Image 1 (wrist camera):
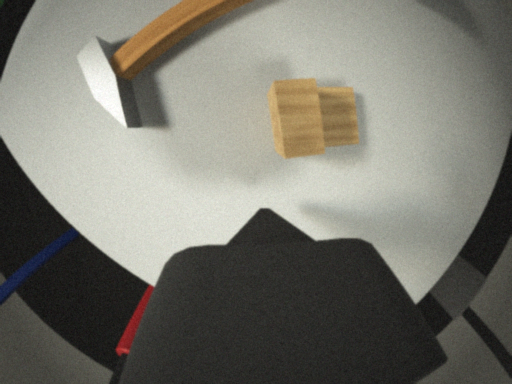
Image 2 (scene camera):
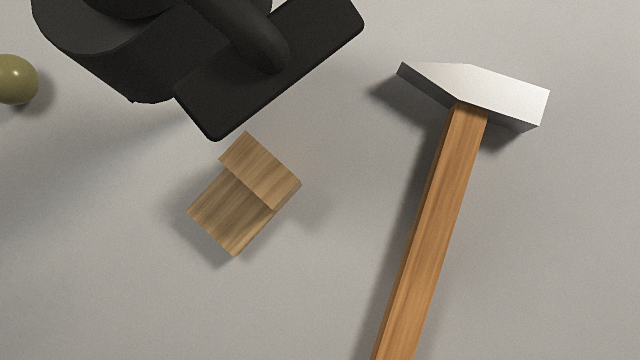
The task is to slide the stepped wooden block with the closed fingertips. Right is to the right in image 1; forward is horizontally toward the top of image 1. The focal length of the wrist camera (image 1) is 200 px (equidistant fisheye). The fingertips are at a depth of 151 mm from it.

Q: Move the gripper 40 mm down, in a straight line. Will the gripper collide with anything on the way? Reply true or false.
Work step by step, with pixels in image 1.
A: Path of the gripper's tip: [264, 211] to [261, 195]
Height above the table: 30 mm to -10 mm
After 30 mm, a finger hits the table at [261, 201].
Answer: true

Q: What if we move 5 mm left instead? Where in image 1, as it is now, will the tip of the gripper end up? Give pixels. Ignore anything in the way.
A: [257, 211]

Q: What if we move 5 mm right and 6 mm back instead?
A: [270, 218]
